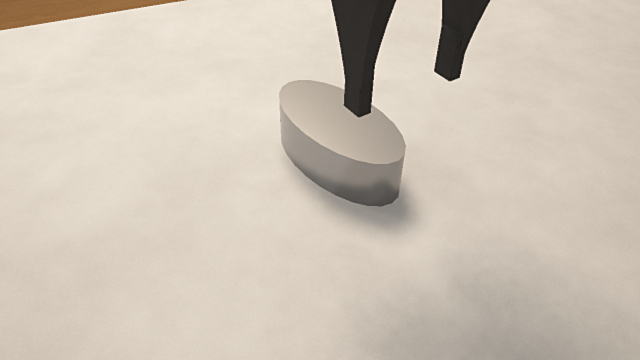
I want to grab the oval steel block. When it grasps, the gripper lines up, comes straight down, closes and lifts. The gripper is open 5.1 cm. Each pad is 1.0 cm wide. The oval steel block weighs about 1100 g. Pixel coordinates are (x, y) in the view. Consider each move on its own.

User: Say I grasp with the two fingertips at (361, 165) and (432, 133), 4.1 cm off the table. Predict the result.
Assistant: The fingers miss it, and close on air.

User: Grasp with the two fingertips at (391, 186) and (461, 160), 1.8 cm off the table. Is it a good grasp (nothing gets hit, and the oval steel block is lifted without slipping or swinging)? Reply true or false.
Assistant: false
